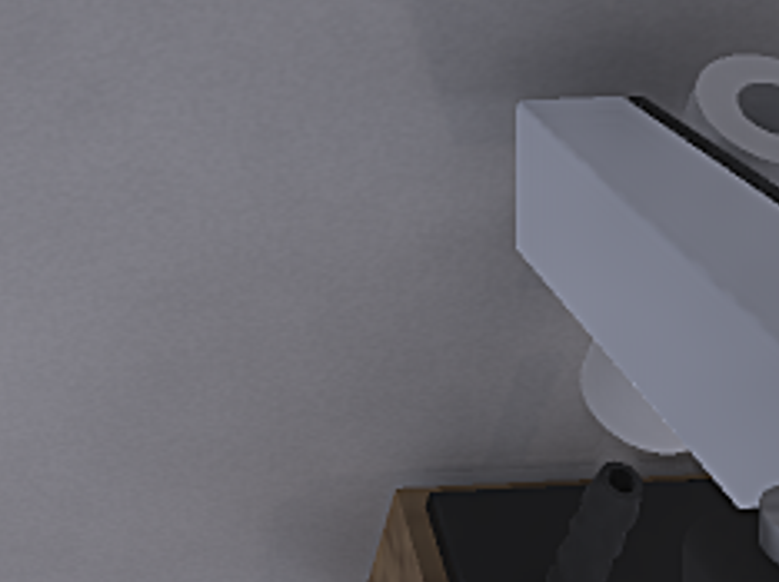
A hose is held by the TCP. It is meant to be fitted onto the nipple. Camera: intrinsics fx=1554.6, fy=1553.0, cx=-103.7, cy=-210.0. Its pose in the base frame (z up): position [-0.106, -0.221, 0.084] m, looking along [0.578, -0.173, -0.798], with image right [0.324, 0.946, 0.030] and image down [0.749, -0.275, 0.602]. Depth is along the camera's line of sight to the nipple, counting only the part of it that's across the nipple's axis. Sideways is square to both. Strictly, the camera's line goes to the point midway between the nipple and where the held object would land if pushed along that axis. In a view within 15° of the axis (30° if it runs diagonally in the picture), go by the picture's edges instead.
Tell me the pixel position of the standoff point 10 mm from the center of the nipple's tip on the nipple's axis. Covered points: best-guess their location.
(650, 418)

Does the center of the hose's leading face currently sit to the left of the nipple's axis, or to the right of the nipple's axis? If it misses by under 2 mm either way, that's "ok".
ok

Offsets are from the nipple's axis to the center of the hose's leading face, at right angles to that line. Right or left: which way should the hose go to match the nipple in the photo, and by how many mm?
Right, 1.0 mm

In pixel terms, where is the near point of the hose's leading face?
(623, 443)

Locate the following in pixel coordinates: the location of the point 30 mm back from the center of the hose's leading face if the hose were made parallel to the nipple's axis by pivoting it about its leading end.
(748, 169)

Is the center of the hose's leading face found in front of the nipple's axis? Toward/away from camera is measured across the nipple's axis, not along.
no

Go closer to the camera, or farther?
Closer.

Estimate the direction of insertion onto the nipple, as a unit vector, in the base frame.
[0.96, -0.29, 0.00]

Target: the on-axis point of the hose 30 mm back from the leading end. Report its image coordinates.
(748, 169)

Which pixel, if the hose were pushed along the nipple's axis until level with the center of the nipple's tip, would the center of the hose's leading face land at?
(615, 461)

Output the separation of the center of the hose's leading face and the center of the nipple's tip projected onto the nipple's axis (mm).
10.2 mm

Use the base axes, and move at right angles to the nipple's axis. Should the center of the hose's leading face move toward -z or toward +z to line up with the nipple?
+z

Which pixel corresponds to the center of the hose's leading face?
(644, 397)

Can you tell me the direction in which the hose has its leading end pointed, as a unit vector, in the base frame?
[0.96, -0.29, 0.00]

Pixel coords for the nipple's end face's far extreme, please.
(628, 465)

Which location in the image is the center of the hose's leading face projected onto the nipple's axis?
(651, 416)

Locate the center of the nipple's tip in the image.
(621, 480)
